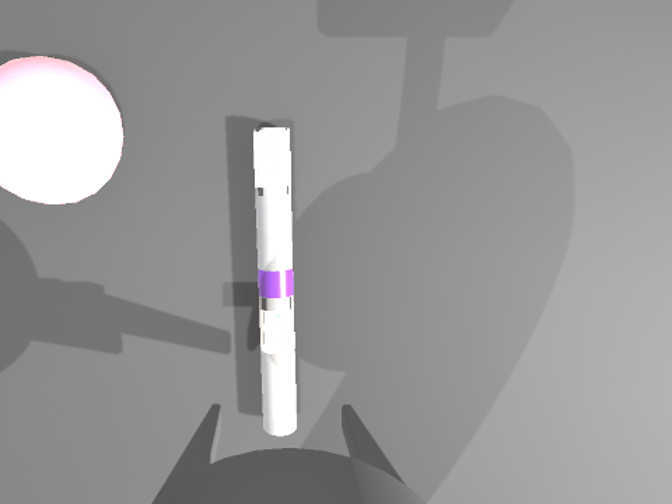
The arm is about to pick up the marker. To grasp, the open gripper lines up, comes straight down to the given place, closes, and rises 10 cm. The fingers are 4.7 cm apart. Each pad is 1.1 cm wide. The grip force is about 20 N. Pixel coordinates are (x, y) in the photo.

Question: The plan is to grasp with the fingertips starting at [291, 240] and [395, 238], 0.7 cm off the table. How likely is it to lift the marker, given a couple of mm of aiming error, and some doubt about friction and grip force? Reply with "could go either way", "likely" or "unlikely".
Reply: unlikely
